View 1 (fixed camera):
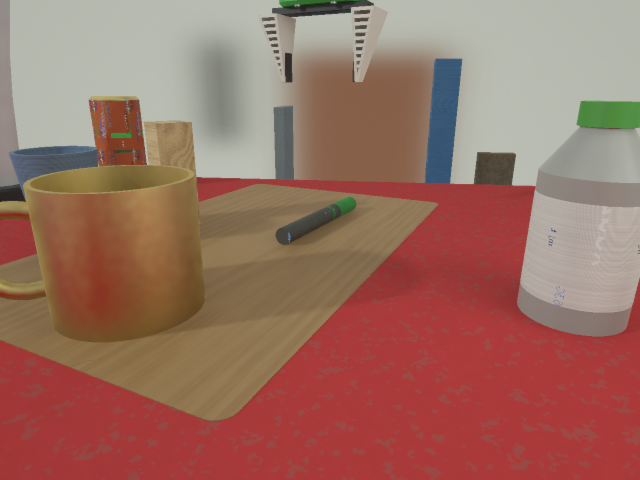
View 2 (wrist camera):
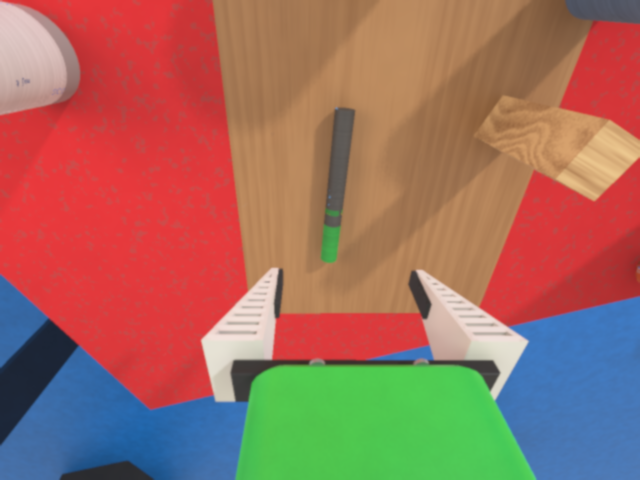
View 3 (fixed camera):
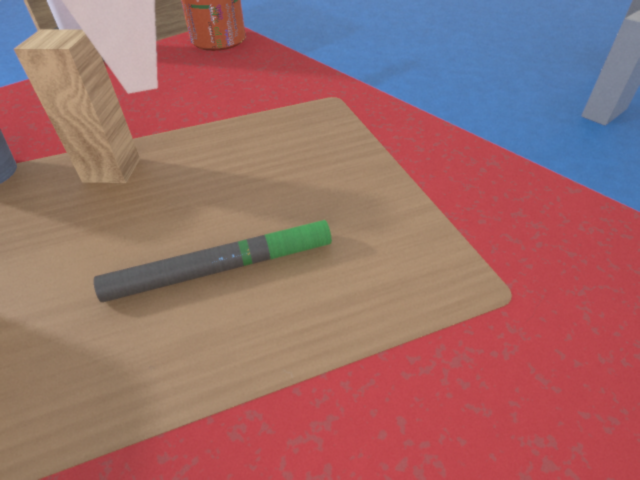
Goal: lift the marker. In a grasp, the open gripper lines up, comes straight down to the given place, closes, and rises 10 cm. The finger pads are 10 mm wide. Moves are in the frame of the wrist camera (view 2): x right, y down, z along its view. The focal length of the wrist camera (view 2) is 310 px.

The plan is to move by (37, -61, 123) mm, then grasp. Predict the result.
A finger hits the marker on the way in.

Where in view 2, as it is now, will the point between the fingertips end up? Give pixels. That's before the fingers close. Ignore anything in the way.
(376, 193)
